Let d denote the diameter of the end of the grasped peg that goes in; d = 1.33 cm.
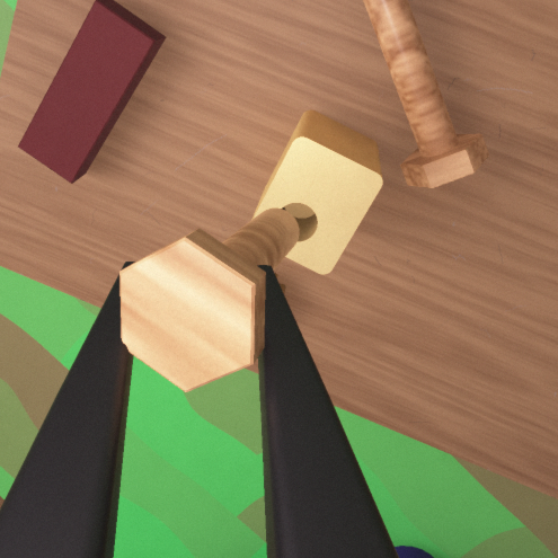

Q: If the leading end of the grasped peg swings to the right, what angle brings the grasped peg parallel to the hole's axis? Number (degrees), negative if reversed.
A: -8
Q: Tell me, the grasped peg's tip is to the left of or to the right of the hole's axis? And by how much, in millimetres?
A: left, 5.4 mm
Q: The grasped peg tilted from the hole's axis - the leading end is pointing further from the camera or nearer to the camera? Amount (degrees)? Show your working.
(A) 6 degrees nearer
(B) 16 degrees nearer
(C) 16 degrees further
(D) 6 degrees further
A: Leading end at (276, 231)
50 mm back along its center line: (226, 278)
If it were straight, that would be at (251, 311)
The difference has a component of 23.3 px nearer to the camera
At about 4.16 px/mm, that's 23.3 / 4.16 = 5.6 mm
Its tail end leans asin(5.6 / 50) = 6° that way, so its leading end points further from the camera
Final answer: D
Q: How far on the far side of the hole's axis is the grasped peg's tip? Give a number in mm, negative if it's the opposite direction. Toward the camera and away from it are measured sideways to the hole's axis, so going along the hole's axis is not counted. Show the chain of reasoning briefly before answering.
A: Leading end at (276, 231), hole at (296, 222)
Gap along the axis ≈ 34.0 mm
Pushed straight in, it lands at (286, 195)
Its miss has a component of 23.9 px nearer to the camera
Scale that way ≈ 2.88 px/mm
Offset = 23.9 / 2.88 = 8.3 mm
Final answer: -8.3
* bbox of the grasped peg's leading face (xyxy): [253, 208, 299, 254]
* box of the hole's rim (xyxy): [276, 202, 317, 241]
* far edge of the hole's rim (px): (291, 241)
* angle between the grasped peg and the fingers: 36 degrees
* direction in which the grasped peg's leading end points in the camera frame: [0.30, -0.21, 0.93]
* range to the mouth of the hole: 22.9 cm
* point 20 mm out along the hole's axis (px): (291, 244)
